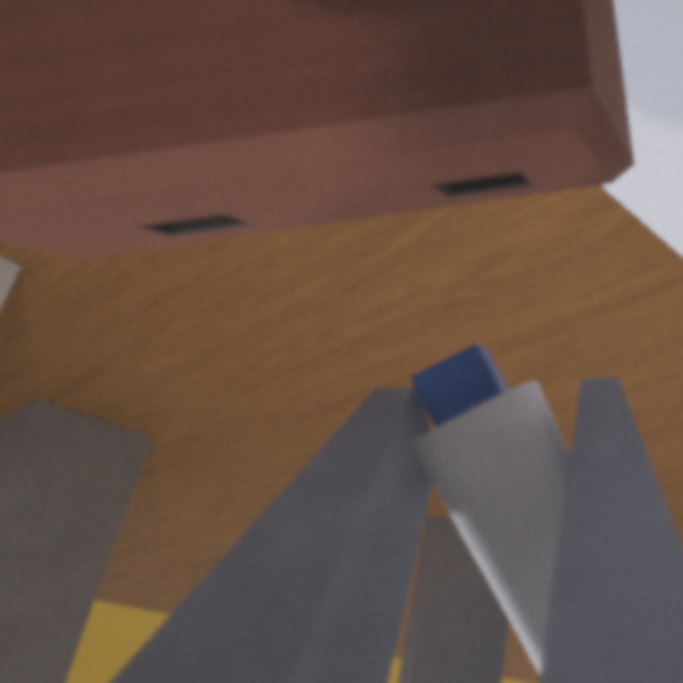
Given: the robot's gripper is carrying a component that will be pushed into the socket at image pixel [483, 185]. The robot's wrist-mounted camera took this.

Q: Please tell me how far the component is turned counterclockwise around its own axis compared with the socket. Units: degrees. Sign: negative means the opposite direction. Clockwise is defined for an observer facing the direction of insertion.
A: -5
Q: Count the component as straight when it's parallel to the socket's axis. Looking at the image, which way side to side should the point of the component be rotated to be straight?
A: Right
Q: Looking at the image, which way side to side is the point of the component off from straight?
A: Left
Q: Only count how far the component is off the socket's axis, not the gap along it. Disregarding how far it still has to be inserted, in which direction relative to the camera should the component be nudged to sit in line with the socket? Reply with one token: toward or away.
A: toward
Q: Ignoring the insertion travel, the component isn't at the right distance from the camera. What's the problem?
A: It's too far from the camera.
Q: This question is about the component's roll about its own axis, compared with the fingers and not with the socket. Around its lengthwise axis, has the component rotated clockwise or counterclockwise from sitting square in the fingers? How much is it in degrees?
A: counterclockwise, 1 degree
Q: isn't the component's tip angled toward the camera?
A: no
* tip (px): [448, 361]
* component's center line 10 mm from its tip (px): [499, 460]
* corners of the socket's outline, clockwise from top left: [433, 185], [518, 173], [530, 185], [451, 196]
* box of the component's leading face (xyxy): [409, 342, 486, 380]
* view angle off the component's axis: 76 degrees
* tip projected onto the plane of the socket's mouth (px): [431, 214]
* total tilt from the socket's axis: 21 degrees
